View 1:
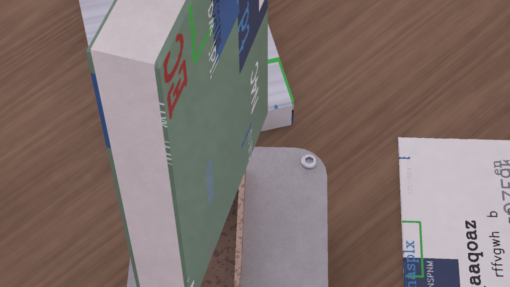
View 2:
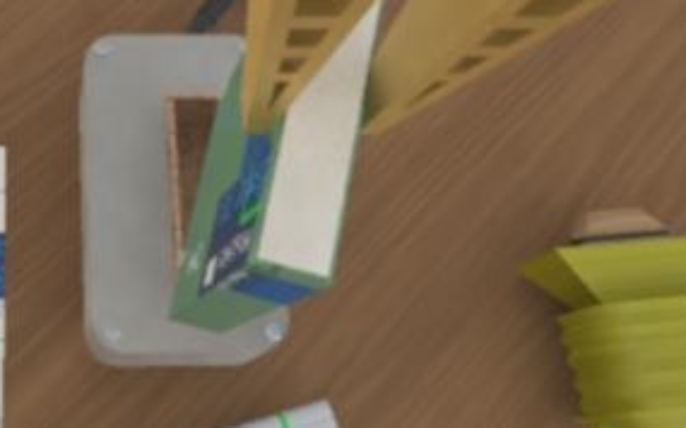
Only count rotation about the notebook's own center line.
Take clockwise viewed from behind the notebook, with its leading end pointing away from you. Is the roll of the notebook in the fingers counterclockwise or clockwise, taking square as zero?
clockwise

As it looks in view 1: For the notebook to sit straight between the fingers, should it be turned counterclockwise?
yes

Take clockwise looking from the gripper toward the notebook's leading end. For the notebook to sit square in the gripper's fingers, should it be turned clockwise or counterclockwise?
counterclockwise
